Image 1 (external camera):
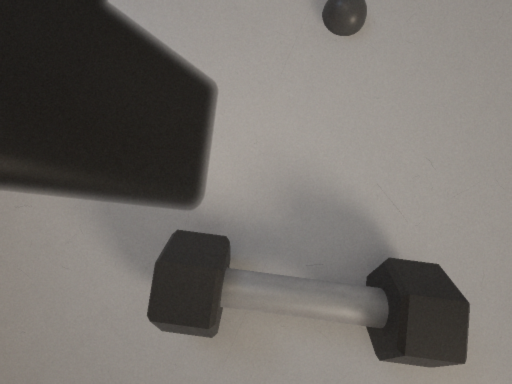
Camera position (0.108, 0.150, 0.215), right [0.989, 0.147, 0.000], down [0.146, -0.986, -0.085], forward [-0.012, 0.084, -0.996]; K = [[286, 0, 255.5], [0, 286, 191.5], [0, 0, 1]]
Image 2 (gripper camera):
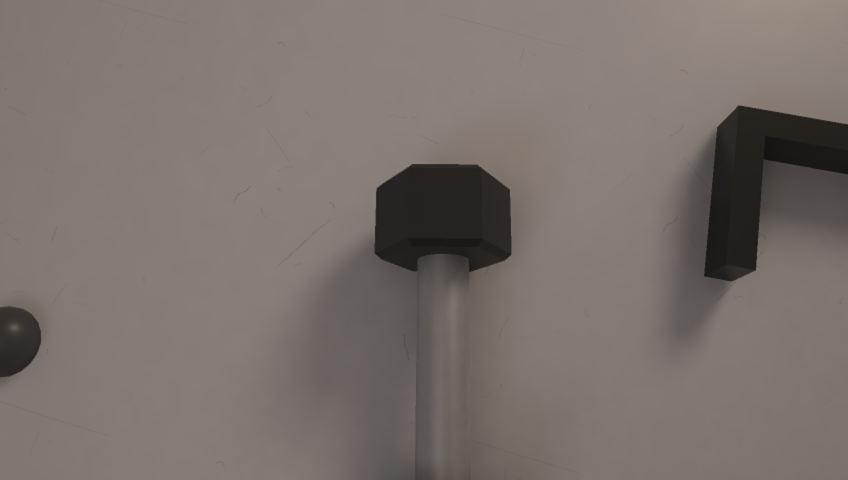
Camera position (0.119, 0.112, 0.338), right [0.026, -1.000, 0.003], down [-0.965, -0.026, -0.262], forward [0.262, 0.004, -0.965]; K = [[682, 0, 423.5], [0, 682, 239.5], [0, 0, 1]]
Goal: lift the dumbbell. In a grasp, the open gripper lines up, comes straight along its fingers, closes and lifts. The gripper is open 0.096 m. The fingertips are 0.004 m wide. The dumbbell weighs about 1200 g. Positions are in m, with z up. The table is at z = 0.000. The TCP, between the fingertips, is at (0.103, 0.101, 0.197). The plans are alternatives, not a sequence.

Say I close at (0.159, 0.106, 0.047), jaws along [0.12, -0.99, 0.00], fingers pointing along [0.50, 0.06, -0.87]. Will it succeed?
No.

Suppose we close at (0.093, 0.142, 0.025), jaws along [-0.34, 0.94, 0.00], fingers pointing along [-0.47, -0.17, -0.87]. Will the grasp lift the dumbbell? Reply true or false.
false
